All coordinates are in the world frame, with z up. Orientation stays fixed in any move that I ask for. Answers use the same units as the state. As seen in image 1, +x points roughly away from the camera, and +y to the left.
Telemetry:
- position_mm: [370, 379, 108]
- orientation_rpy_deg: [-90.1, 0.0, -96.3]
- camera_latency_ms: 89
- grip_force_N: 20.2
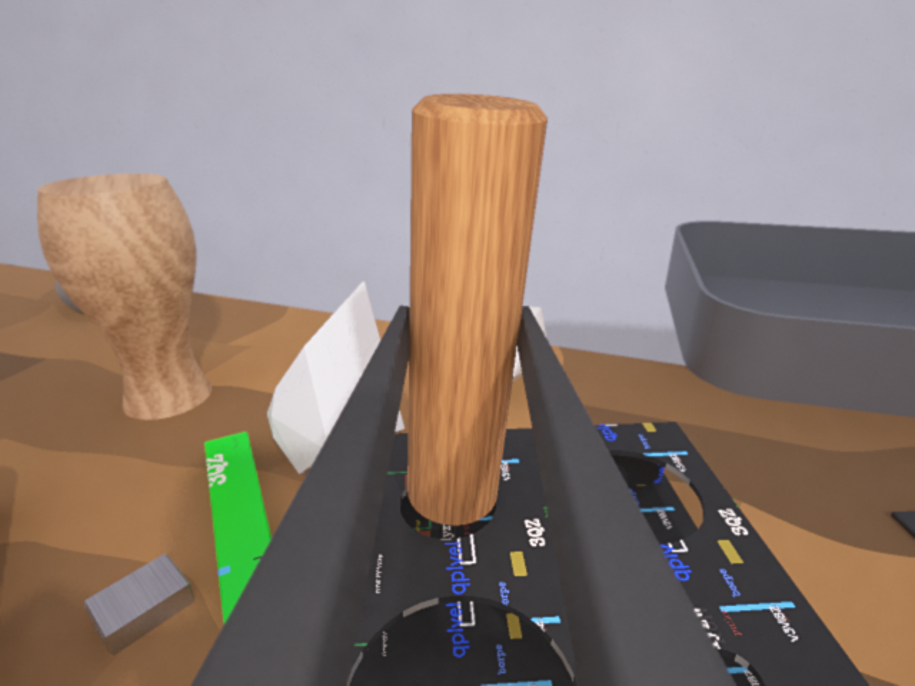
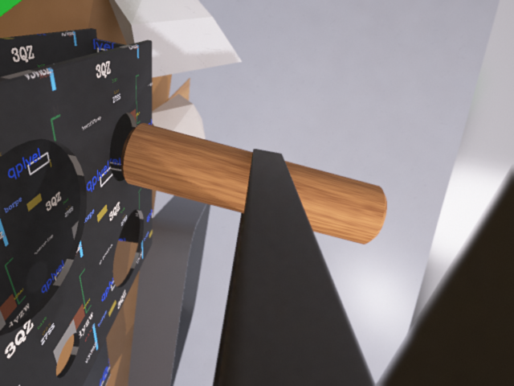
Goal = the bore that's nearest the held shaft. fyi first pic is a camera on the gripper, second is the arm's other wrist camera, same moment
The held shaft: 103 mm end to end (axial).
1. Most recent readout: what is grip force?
20.2 N
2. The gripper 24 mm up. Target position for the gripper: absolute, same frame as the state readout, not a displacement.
[370, 379, 132]
